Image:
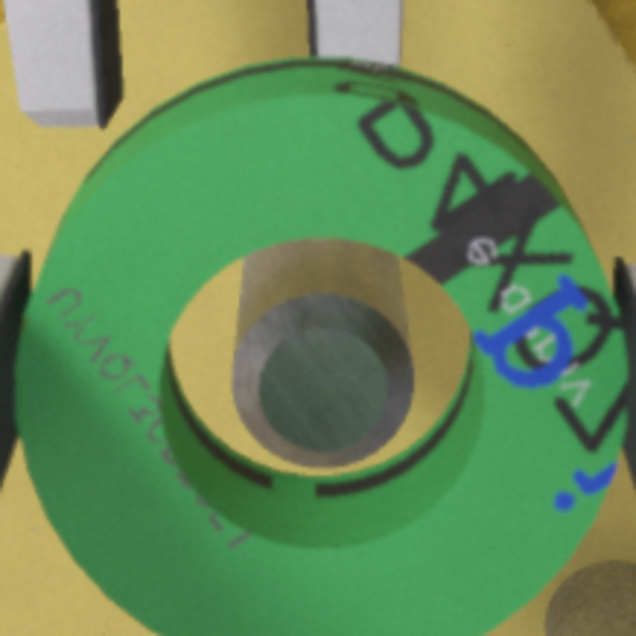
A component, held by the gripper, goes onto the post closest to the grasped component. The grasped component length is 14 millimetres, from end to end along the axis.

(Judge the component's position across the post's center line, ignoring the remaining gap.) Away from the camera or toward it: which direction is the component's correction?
Away from the camera.
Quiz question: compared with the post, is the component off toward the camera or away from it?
Toward it
